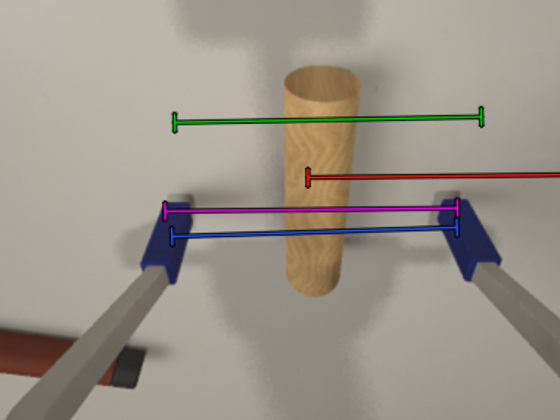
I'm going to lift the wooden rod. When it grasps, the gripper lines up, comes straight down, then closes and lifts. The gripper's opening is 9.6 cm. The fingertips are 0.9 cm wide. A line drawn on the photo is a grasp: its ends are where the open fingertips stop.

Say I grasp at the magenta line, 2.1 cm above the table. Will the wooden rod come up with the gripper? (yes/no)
no
